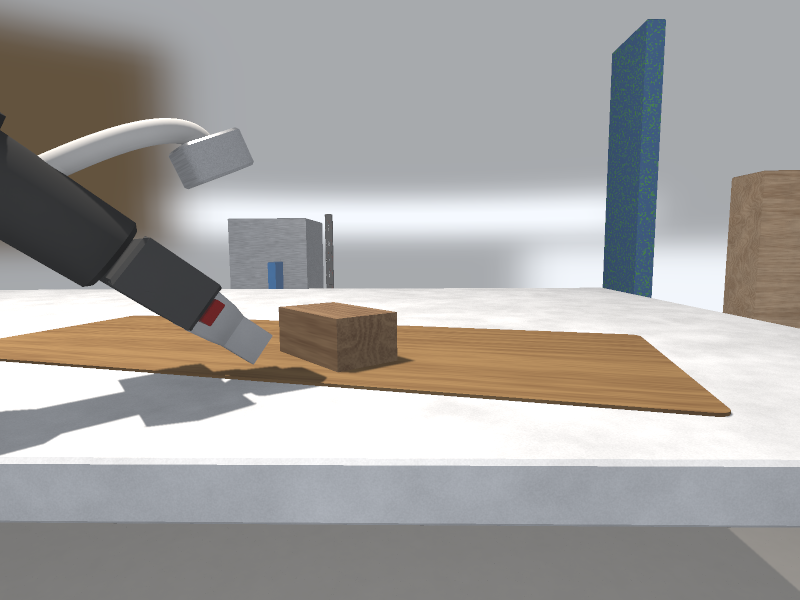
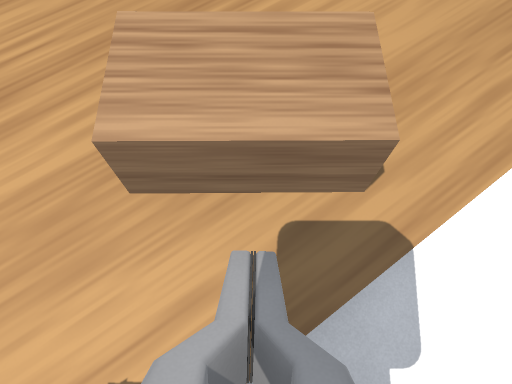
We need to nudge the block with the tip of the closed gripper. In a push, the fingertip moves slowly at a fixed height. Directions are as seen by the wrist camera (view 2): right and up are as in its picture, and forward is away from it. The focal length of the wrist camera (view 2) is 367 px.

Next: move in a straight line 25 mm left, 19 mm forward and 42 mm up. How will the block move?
It slides, and turns clockwise by about 20° (seen from above).
